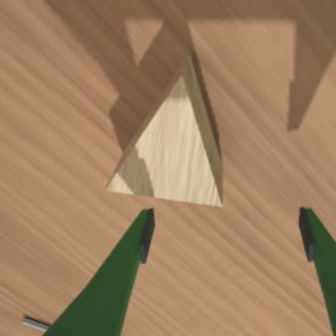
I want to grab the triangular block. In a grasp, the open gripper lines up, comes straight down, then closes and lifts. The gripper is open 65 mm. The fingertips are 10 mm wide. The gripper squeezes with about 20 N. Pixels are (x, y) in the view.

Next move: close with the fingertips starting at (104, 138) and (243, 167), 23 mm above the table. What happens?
It's held firmly, and lifts cleanly.
